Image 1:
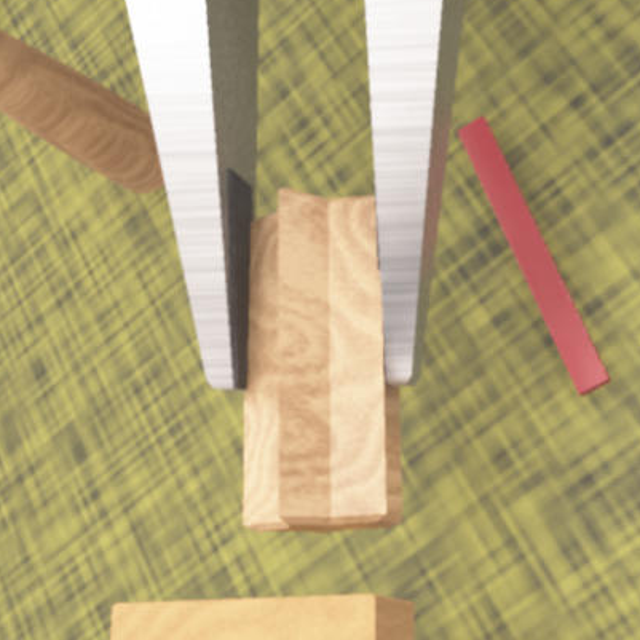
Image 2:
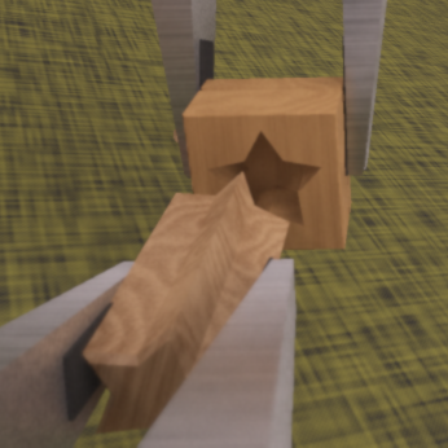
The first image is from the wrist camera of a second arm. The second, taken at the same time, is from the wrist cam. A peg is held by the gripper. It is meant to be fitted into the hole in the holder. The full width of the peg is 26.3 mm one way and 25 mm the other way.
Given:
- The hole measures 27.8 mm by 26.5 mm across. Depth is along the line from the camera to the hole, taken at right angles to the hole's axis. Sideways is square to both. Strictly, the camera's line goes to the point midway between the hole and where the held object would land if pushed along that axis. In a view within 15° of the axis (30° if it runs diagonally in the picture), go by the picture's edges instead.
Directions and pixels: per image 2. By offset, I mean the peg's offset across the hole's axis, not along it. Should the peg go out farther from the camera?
No
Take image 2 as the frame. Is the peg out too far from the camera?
Yes
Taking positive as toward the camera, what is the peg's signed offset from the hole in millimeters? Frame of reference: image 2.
-5.0 mm
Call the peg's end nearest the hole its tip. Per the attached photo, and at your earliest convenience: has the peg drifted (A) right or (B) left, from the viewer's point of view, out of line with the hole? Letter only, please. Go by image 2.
B
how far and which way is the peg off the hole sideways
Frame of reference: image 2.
4.7 mm left
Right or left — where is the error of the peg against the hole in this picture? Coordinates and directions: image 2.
Left
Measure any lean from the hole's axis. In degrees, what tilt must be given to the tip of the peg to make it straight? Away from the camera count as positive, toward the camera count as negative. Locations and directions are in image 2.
-2.1°
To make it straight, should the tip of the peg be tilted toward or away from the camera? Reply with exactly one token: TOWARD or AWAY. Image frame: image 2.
TOWARD
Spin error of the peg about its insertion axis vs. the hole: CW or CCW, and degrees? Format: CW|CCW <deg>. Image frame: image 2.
CW 18.2
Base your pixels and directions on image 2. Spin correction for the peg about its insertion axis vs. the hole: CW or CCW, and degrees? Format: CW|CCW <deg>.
CCW 18.2
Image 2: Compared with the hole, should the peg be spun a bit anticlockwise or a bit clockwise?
anticlockwise
